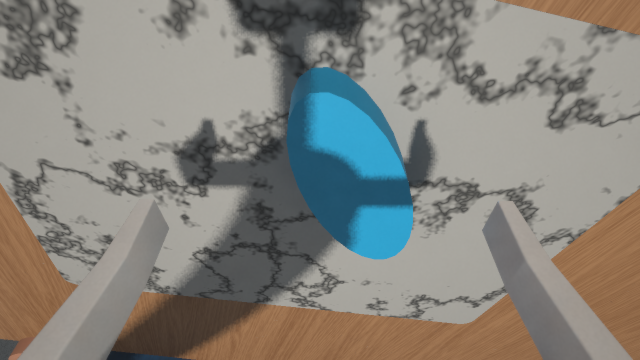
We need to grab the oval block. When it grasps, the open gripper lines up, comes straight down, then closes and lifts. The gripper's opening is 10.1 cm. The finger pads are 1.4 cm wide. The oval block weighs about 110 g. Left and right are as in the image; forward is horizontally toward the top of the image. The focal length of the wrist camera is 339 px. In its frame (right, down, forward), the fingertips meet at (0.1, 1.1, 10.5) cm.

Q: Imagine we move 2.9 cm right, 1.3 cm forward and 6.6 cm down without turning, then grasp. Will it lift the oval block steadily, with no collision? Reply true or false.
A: false

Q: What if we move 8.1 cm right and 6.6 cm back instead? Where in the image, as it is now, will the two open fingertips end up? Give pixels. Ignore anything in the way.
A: (392, 311) and (621, 313)

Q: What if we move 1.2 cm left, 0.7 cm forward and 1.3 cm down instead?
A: (133, 170) and (446, 171)
